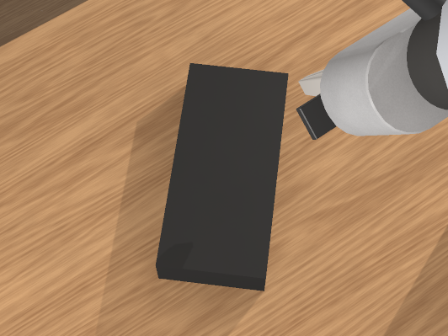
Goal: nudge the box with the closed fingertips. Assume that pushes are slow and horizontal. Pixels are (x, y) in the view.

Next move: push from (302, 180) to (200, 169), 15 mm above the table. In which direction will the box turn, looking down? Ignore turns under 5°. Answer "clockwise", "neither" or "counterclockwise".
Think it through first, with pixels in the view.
In the view, it goes mostly left.
The center of mass is at (225, 172).
The push's line passes through the center of mass.
Pushing left, through the center of mass, slides it with almost no turn.
Answer: neither
